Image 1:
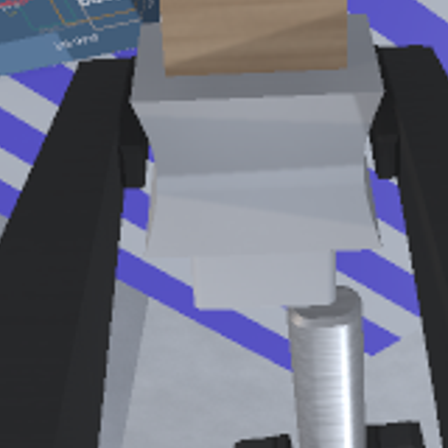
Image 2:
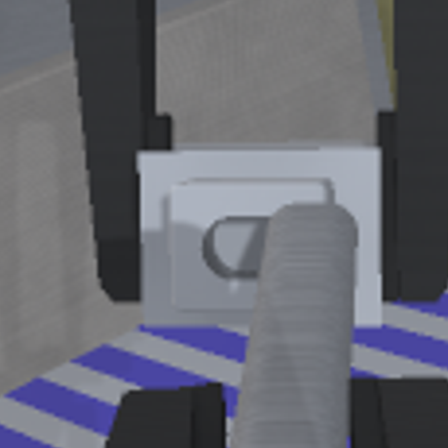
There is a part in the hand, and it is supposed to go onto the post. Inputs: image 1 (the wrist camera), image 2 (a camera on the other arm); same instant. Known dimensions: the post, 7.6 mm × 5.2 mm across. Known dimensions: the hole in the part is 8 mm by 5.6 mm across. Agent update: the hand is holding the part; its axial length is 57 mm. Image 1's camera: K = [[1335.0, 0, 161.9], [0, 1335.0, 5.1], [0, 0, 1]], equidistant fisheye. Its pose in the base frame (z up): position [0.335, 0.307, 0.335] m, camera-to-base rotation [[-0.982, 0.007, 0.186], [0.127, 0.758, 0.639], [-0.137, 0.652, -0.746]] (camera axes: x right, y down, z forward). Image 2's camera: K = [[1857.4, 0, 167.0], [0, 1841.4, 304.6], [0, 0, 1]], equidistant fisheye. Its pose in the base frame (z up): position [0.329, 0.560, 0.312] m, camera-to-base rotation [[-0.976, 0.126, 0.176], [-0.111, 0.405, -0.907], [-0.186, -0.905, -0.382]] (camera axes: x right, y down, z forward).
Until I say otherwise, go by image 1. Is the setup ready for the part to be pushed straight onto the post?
No. Tilt the part's tail end 3° left and 16° to the near side, pivoting on its leading end. Move the part 6 mm right and 3 mm to the near side. Then push it straight on.
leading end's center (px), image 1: (264, 275)
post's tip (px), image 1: (324, 302)
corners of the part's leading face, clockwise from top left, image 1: (197, 246), (328, 241), (335, 306), (194, 312)
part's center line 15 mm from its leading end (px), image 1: (259, 146)
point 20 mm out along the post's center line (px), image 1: (315, 167)
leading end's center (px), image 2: (247, 248)
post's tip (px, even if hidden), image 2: (312, 228)
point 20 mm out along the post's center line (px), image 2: (321, 151)
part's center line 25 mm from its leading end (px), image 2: (280, 222)
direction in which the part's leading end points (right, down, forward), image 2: [-0.17, 0.13, -0.98]
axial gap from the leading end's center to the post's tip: 2 mm
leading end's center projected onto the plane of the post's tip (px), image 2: (246, 256)
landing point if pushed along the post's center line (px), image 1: (265, 287)
